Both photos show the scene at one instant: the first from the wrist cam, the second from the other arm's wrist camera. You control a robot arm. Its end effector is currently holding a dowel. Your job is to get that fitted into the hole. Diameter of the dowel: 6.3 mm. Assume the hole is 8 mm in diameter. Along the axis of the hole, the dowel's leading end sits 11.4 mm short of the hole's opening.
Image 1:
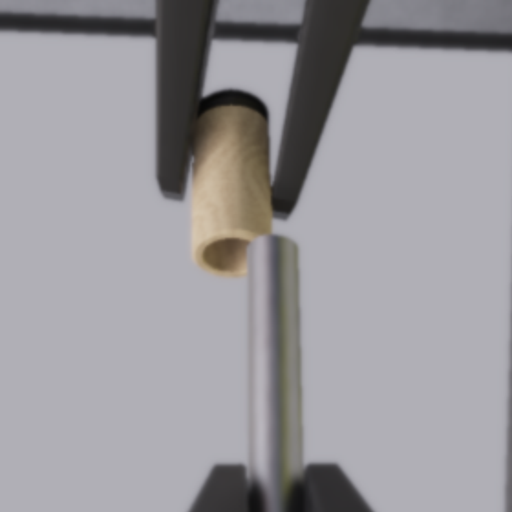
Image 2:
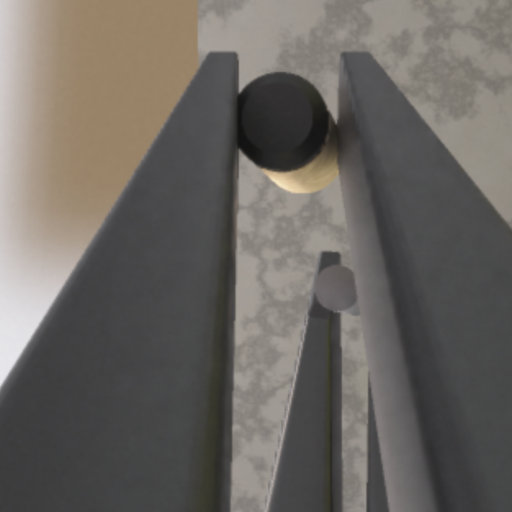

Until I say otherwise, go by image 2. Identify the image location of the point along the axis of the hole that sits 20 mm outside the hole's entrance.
(318, 171)
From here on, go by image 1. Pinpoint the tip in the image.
(272, 250)
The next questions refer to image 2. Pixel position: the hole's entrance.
(303, 151)
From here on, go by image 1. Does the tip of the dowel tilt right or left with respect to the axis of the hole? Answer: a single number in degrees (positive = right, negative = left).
+1
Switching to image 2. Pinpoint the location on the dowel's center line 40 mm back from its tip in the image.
(355, 296)
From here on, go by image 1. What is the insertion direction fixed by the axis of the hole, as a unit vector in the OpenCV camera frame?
[-0.01, -0.89, 0.46]
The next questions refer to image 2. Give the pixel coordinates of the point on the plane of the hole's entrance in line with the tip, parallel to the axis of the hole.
(329, 284)
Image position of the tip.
(337, 288)
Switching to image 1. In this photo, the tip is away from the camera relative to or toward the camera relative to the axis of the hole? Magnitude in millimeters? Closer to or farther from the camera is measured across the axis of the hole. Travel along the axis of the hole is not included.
toward, 16.9 mm
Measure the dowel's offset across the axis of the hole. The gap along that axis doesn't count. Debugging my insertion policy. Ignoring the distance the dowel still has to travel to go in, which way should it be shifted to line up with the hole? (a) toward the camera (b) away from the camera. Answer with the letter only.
b
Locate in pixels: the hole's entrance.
(232, 256)
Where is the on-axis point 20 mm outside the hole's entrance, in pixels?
(233, 382)
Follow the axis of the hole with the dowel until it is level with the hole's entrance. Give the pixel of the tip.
(271, 175)
